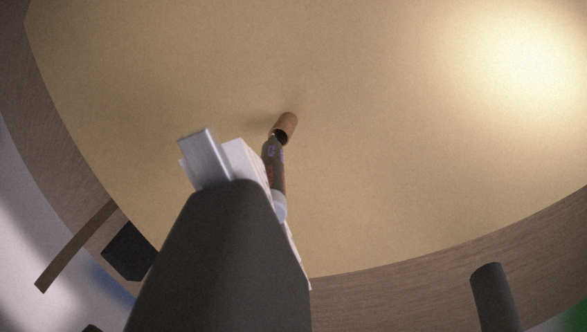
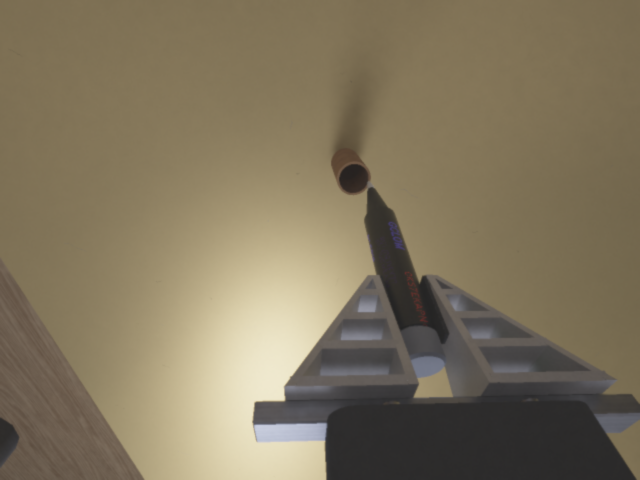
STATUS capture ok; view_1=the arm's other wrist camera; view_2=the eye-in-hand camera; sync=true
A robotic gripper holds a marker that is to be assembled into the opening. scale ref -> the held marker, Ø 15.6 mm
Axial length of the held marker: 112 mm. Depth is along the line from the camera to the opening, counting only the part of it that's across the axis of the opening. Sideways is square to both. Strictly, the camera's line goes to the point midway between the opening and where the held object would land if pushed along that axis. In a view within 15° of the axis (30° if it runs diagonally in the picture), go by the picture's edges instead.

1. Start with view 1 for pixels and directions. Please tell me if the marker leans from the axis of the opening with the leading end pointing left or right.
left
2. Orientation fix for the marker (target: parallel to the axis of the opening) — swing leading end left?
no
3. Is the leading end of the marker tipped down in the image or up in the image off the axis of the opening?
down
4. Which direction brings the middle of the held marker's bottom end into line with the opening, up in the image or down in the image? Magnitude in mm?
7.0 mm down
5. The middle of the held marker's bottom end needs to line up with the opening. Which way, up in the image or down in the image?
down
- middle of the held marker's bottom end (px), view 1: (272, 134)
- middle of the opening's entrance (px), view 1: (278, 137)
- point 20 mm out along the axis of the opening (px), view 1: (272, 147)
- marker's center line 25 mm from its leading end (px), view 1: (272, 144)
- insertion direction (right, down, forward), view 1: [0.21, -0.51, 0.83]
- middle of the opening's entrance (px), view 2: (353, 178)
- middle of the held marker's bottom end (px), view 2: (369, 182)
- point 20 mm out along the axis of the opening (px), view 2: (359, 188)
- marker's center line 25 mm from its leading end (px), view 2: (376, 208)
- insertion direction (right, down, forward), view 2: [-0.04, -0.44, 0.90]
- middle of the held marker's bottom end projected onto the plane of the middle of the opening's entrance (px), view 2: (366, 178)
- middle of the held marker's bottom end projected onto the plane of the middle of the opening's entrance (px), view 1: (275, 130)
